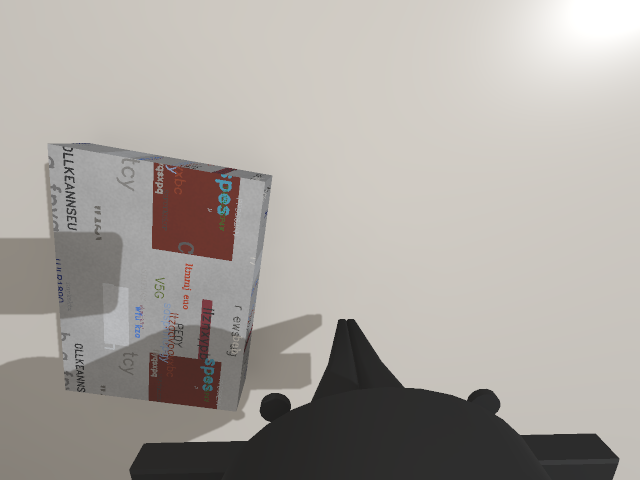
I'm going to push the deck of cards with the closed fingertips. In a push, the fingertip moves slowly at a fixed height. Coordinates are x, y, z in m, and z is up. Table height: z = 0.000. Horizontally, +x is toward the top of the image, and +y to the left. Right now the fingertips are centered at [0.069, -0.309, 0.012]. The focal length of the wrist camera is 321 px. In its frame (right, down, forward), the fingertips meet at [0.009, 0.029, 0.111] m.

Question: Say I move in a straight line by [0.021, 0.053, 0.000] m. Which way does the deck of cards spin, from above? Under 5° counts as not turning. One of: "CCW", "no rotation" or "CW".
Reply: CCW
